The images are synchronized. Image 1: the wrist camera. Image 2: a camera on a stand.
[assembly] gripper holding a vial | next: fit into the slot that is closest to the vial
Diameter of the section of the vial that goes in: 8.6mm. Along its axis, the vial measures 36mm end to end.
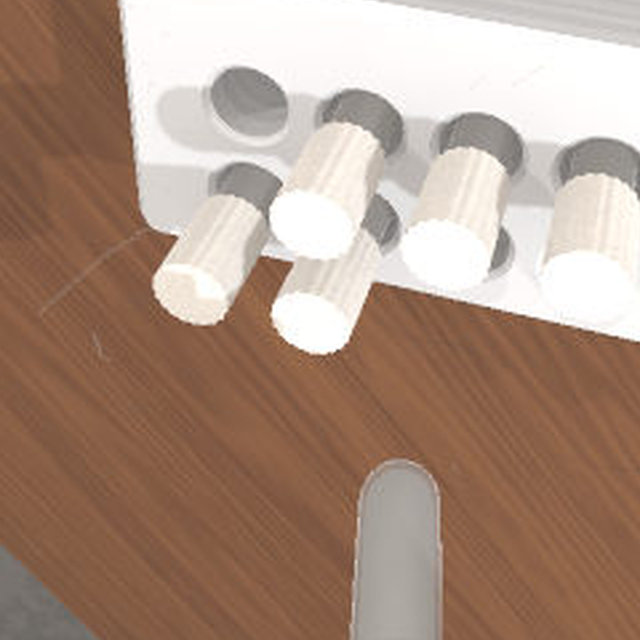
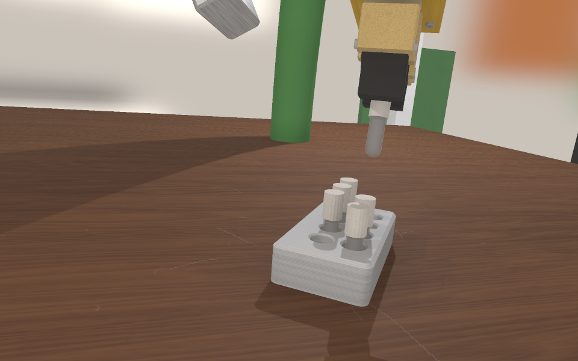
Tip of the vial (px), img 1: (400, 468)
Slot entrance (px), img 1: (468, 246)
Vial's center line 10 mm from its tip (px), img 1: (398, 555)
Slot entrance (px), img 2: (367, 224)
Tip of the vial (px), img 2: (371, 156)
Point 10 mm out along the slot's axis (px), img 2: (369, 207)
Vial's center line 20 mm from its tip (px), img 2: (377, 120)
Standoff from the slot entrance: 38.9 mm
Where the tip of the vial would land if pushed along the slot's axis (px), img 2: (363, 223)
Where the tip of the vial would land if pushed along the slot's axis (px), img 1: (472, 235)
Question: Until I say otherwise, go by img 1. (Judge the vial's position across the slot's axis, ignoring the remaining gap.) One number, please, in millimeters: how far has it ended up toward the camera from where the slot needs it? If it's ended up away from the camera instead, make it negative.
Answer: +2.2 mm
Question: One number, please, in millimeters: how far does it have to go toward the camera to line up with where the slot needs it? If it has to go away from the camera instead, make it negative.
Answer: -2.2 mm
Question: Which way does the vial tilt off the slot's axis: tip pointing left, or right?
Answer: Left
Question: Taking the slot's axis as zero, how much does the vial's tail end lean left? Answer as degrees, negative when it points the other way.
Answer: -13.7
